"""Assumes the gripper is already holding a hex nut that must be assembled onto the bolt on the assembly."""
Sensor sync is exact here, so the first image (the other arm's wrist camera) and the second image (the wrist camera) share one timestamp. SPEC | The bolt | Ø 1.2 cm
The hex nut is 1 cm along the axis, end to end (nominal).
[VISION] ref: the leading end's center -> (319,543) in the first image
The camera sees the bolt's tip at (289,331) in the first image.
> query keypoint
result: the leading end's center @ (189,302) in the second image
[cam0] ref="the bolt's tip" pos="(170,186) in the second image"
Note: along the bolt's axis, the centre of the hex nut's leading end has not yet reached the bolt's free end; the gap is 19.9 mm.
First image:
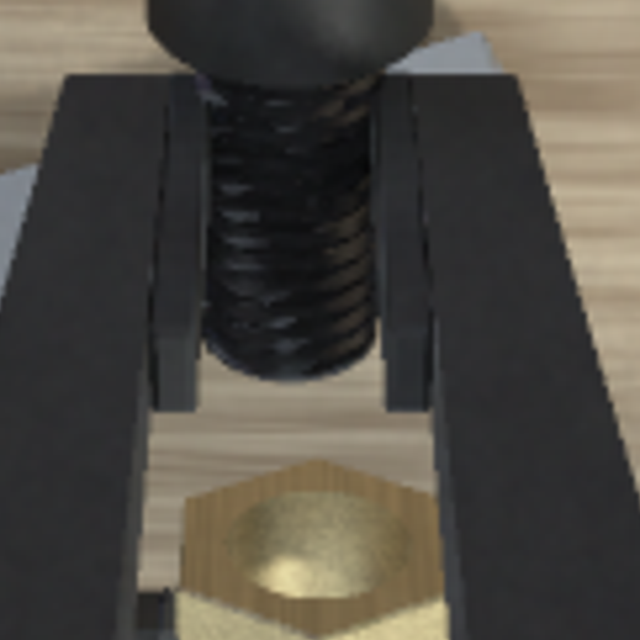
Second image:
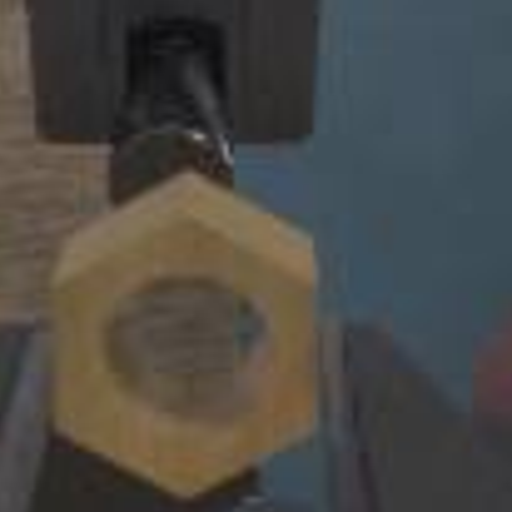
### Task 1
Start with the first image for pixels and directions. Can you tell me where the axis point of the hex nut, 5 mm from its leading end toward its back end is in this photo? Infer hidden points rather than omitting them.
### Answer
(317,598)

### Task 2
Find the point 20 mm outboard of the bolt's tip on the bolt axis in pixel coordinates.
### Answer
(289,551)

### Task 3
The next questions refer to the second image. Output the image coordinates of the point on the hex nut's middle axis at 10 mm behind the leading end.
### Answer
(185,358)

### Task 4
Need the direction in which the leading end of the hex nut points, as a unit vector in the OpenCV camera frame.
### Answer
[0.00, -0.18, 0.98]

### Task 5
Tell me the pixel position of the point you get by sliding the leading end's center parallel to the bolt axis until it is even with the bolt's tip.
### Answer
(192,194)

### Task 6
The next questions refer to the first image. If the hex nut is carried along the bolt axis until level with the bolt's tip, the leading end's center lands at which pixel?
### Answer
(321,324)

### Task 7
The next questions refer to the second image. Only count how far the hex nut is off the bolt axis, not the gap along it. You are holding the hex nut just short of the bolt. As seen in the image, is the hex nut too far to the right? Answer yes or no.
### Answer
Yes

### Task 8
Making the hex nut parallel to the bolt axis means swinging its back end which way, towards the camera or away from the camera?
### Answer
Away
